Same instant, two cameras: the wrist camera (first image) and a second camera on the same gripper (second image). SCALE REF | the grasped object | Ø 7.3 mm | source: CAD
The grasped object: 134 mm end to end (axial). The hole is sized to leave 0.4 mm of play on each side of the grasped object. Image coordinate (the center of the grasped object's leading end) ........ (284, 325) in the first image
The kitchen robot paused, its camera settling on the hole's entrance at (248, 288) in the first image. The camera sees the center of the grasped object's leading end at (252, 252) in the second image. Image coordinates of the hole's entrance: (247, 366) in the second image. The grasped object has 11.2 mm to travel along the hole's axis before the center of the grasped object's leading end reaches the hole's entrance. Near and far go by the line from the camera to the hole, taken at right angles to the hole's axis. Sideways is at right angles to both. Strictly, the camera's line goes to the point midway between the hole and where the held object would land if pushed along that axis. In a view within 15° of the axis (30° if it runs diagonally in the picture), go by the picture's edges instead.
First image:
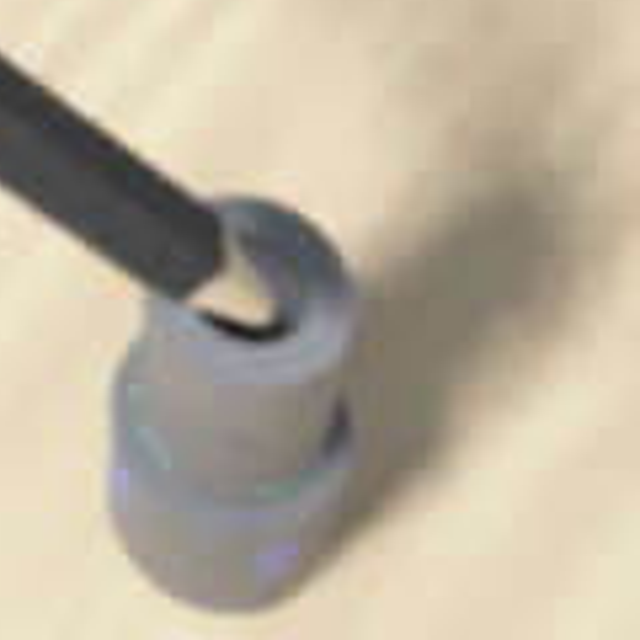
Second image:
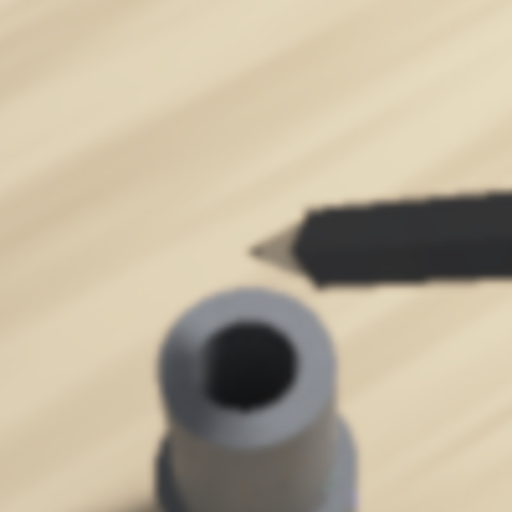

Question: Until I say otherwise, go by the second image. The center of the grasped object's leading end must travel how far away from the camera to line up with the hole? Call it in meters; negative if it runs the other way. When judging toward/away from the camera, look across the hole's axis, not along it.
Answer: -0.0060
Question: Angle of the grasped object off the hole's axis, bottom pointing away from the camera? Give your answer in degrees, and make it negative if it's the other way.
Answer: 20
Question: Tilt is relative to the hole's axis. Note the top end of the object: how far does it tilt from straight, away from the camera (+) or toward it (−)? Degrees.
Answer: -20°
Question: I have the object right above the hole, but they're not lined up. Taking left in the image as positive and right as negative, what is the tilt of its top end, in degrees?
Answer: -27°
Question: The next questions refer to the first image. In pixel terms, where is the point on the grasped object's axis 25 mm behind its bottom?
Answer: (66, 169)
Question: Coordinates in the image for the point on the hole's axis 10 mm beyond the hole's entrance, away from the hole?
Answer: (255, 242)
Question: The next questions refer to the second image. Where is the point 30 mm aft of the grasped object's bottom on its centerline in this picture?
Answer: (458, 237)
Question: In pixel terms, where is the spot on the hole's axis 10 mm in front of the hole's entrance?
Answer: (244, 329)
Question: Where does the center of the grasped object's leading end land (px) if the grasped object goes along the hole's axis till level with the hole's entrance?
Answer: (256, 296)
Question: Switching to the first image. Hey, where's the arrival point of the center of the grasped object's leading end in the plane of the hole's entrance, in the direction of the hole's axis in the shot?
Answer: (275, 374)
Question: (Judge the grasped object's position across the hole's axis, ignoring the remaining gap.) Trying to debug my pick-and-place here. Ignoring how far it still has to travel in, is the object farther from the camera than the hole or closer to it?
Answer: Closer
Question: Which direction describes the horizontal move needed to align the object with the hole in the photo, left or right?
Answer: Left
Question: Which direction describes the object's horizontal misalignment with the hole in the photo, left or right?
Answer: Right
